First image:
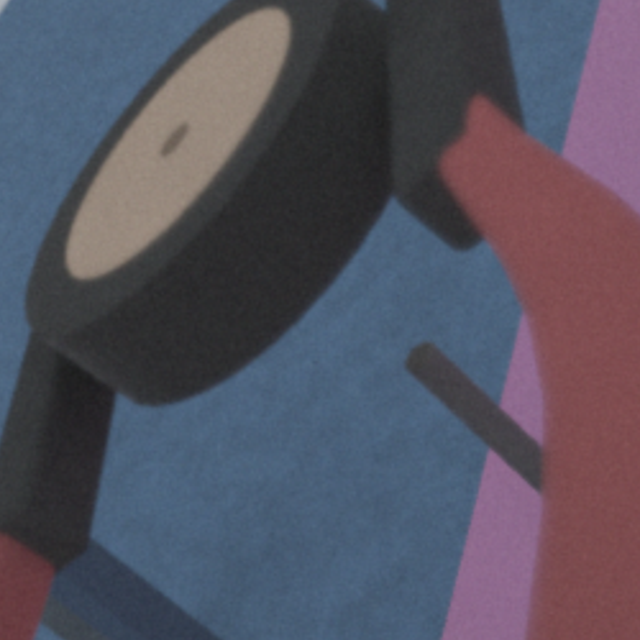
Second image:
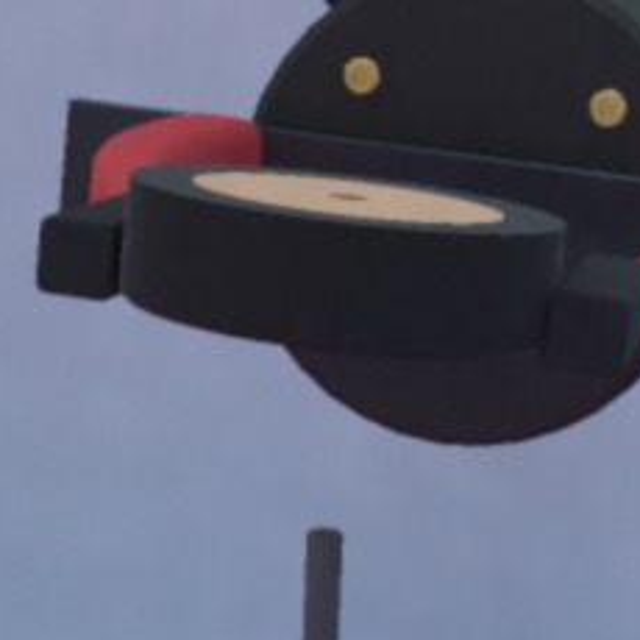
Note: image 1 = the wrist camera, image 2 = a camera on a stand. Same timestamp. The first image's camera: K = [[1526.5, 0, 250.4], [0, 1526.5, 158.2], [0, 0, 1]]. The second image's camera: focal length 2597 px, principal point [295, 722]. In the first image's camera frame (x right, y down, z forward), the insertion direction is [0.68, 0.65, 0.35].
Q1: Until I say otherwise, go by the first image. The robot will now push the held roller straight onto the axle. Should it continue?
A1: No. Tilt the held roller's back end 4° up in the image, pivoting on its leading end. Then slide it straight on.
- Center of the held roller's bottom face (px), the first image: [269, 215]
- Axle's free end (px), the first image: [417, 354]
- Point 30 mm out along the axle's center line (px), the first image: [220, 169]
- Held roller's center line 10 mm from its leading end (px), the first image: [194, 155]
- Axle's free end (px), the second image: [324, 531]
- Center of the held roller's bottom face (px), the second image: [333, 318]
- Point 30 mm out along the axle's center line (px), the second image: [336, 249]
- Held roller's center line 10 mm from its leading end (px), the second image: [345, 222]
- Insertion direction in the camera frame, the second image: [-0.04, 0.95, 0.30]
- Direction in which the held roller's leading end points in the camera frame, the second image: [-0.11, 0.95, 0.30]
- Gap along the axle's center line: 2.29 cm
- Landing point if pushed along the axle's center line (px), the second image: [325, 531]
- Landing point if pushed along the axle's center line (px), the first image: [417, 355]
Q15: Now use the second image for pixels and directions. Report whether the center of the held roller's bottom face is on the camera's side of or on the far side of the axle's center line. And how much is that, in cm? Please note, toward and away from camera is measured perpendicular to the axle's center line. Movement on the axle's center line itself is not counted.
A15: 0.00 cm
